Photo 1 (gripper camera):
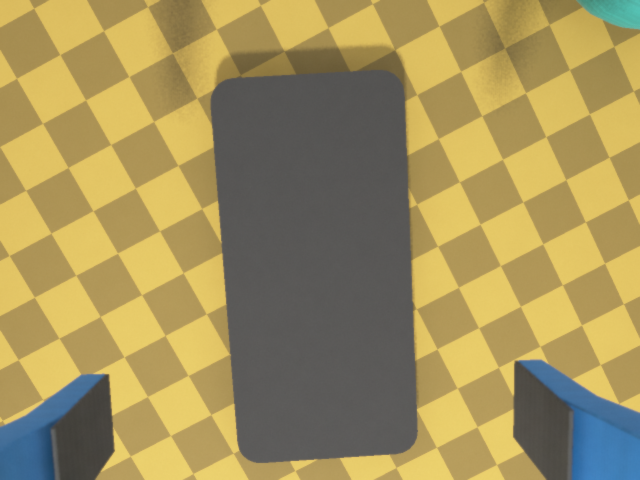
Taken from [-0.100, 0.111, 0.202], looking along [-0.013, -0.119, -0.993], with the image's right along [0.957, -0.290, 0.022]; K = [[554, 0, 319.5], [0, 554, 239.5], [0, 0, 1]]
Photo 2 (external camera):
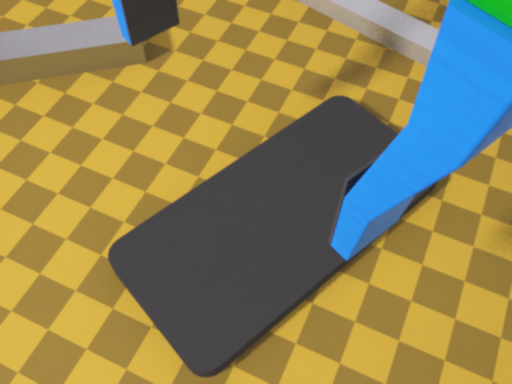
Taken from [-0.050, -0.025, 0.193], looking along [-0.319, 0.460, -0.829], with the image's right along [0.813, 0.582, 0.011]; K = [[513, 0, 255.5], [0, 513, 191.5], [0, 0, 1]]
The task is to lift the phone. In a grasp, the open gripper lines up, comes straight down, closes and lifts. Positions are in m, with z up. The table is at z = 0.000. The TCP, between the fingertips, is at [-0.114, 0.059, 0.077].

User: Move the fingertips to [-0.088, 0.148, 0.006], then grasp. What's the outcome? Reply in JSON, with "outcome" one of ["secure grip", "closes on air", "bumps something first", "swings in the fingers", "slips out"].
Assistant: {"outcome": "slips out"}

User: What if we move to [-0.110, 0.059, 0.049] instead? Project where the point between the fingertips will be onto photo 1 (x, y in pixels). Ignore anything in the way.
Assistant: [325, 362]

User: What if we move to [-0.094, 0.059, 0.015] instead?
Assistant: [368, 315]

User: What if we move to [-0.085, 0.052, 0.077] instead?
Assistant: [440, 396]

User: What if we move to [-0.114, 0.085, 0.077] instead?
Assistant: [281, 304]
